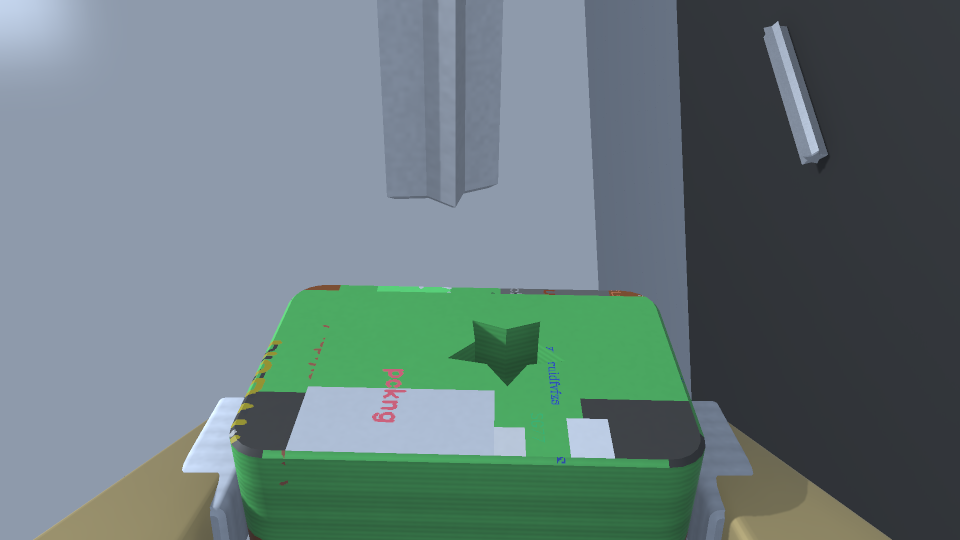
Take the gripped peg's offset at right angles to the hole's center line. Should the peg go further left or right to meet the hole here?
right
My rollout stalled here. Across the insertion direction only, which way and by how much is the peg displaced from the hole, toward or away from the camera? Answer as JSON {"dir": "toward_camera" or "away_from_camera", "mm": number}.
{"dir": "toward_camera", "mm": 4.4}
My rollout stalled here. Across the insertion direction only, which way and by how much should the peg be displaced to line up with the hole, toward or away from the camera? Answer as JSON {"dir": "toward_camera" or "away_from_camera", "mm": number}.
{"dir": "away_from_camera", "mm": 4.4}
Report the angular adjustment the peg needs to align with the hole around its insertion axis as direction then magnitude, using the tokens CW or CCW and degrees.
CW 19
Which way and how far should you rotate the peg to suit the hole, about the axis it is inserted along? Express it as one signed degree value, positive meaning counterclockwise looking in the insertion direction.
-19°
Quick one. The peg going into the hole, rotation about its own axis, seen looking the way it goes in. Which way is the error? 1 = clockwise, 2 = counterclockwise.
2
